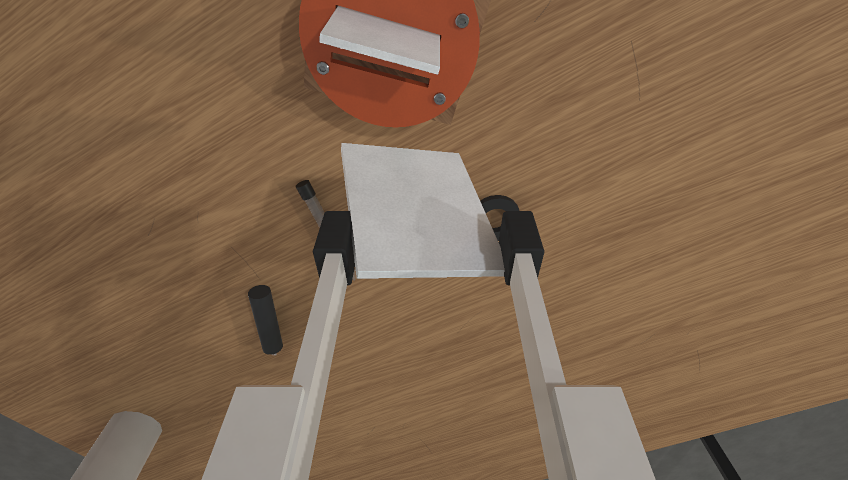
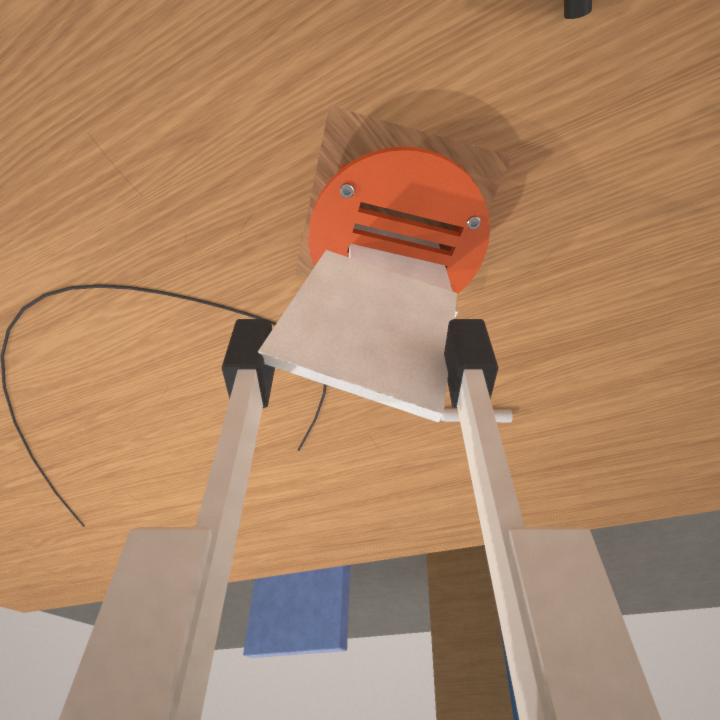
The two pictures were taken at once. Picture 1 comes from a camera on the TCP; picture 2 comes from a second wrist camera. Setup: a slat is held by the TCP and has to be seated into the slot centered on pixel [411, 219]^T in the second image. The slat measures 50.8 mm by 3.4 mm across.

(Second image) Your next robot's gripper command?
Tilt the slat's rear end 12° right and 7° farther from the camera, pivoting on its leading end. Shift the slat 12.7 mm right and 11.7 mm farther from the camera. Then push it straight in.
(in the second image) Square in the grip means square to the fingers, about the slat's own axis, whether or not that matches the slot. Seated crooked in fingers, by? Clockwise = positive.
+14°
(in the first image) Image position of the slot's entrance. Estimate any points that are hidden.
(380, 70)
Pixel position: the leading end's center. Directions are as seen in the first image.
(402, 151)
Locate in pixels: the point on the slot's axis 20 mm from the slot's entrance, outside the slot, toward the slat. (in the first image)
(376, 85)
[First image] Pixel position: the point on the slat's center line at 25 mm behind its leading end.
(413, 189)
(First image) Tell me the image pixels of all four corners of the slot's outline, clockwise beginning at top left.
(331, 51), (430, 78), (427, 87), (330, 62)
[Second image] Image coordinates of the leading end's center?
(390, 275)
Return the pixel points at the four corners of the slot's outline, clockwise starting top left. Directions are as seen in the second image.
(360, 201), (464, 227), (460, 236), (357, 211)
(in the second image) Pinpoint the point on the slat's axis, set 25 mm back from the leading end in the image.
(377, 308)
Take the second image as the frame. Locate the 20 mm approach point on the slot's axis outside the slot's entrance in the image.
(415, 238)
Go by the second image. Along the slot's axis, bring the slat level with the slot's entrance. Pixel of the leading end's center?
(381, 202)
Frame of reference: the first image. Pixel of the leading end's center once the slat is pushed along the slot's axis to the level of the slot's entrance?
(409, 87)
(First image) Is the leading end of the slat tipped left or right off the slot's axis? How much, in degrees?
14° left
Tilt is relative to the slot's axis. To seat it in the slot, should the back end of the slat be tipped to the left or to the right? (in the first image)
left
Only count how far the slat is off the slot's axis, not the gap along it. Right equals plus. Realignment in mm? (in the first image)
-16.5 mm
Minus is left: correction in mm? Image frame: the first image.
-16.5 mm
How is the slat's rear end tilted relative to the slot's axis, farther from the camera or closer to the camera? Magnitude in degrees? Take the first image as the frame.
1° farther
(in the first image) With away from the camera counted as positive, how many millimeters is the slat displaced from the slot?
5.1 mm
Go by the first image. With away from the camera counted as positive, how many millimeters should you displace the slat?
-5.1 mm
